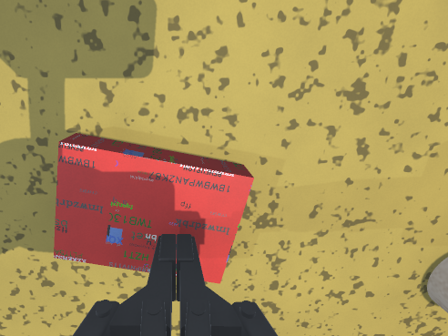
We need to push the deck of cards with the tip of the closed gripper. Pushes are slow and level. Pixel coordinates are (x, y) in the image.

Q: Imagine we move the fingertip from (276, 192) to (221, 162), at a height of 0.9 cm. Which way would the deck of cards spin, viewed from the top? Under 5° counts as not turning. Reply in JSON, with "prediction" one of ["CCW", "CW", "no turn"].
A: {"prediction": "CCW"}
